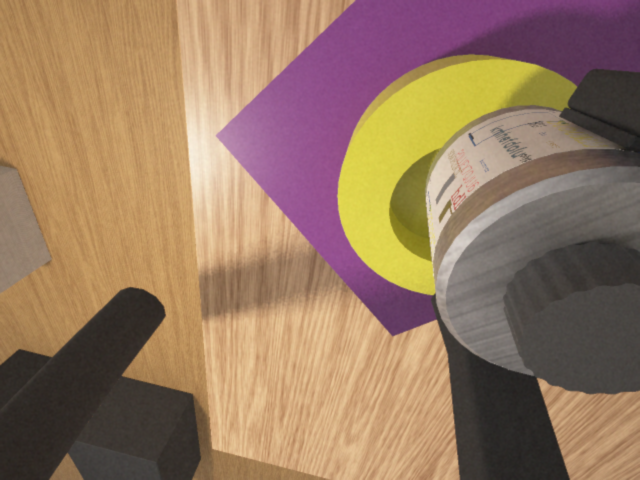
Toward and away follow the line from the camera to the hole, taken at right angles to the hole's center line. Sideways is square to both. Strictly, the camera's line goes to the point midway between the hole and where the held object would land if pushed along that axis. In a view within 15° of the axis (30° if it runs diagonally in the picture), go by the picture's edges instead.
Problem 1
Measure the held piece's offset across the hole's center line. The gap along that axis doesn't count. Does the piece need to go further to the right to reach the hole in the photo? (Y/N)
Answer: N
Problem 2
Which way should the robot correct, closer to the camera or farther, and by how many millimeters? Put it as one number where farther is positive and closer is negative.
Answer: +16 mm
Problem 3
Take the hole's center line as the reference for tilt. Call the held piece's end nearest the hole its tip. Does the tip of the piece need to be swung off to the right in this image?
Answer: No.
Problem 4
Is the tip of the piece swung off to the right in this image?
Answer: Yes.
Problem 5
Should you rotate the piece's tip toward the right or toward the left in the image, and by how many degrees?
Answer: Toward the left, 3°
